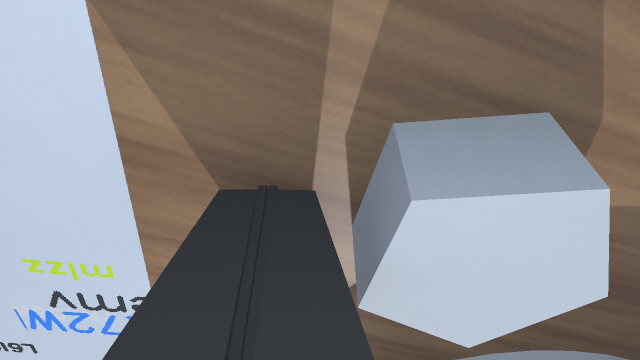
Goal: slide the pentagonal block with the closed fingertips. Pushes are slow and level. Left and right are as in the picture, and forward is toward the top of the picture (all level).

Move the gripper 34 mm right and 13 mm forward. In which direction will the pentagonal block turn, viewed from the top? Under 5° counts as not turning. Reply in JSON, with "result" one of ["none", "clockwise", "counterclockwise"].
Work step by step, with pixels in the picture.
The push goes from (270, 210) to (452, 159).
In the picture, it goes mostly right.
The center of mass is at (471, 232). Projected to the push's height, it's at (462, 210).
The push's line passes above the center of mass.
Pushing right, above the center of mass, turns it clockwise.
Answer: {"result": "clockwise"}

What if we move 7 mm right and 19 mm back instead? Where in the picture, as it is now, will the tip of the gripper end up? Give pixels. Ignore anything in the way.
(305, 269)
